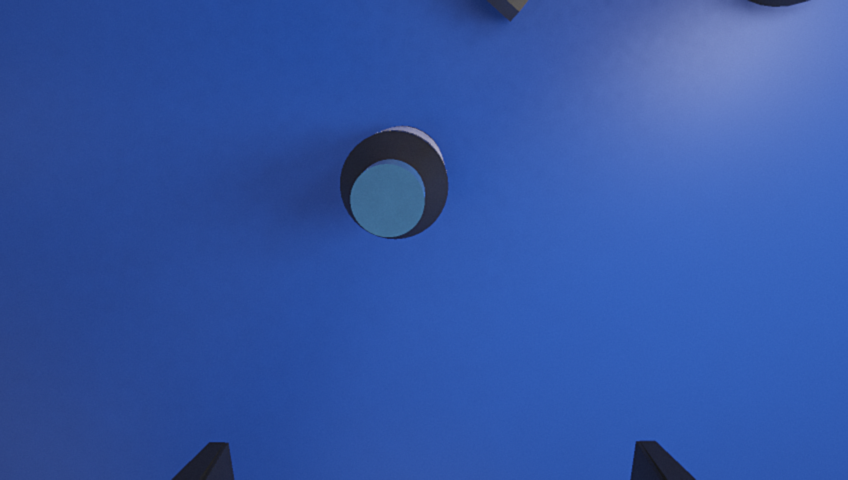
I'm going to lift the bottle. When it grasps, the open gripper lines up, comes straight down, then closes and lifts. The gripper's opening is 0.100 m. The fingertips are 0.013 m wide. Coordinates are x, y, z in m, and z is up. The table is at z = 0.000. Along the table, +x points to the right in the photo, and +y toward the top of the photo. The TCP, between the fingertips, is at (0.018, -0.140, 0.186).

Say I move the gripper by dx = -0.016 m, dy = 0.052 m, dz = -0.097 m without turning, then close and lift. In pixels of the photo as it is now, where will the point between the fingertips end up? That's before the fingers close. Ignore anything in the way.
(393, 189)

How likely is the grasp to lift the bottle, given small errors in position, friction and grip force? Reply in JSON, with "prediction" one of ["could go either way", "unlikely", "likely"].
{"prediction": "likely"}

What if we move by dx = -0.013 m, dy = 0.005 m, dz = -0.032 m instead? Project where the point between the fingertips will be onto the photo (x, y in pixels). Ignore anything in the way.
(391, 371)

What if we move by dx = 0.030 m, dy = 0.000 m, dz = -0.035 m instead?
(523, 382)
